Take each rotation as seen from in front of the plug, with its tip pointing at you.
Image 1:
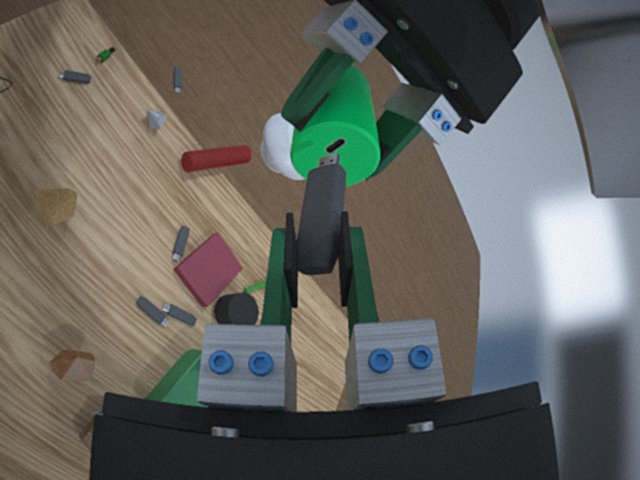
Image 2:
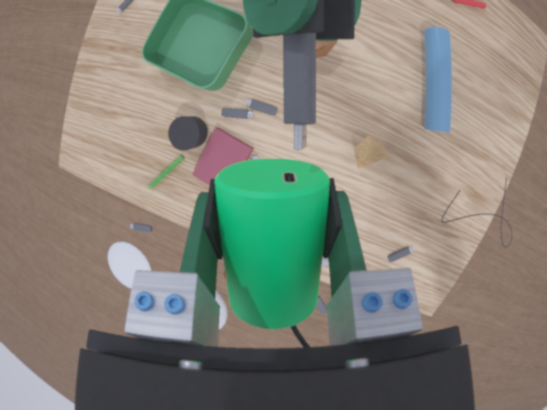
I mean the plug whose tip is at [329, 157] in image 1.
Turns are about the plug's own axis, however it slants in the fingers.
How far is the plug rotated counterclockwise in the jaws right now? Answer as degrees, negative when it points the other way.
-28
